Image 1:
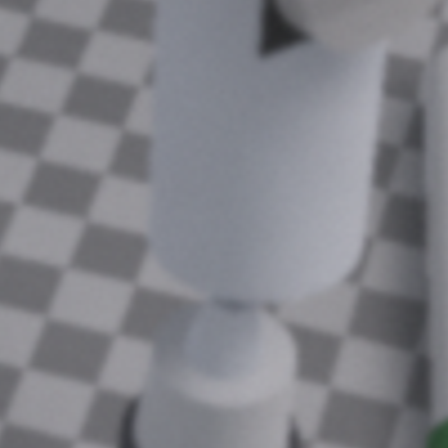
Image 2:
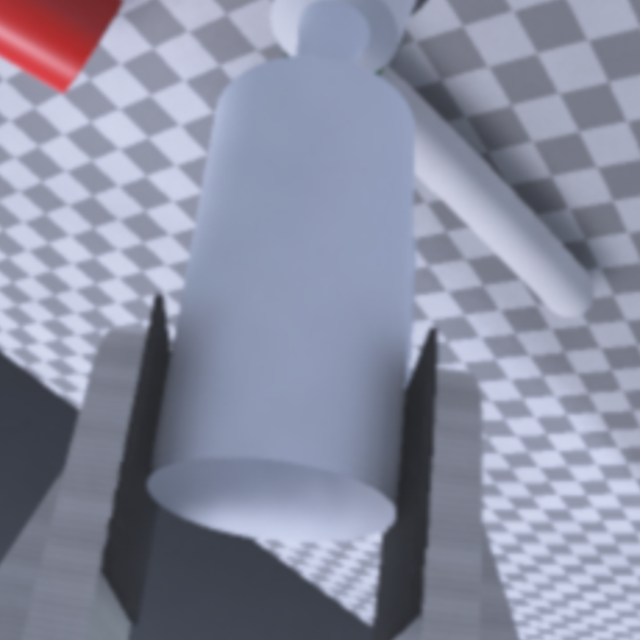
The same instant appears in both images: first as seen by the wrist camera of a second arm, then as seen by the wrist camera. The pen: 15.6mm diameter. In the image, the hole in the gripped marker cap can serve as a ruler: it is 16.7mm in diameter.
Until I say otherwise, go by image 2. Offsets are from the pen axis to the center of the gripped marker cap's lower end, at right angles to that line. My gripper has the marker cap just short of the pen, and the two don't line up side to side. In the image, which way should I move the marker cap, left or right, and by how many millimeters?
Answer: Left, 1 mm
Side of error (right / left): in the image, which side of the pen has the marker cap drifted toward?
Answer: Right
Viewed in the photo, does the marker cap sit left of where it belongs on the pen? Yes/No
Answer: No
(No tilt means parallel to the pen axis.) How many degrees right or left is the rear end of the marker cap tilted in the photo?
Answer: 9° right.
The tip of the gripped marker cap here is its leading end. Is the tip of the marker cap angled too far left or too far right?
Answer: Too far left
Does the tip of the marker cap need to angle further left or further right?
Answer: Further right
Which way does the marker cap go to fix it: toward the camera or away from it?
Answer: Toward the camera, 2 mm.
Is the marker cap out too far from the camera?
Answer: Yes
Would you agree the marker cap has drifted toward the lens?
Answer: No
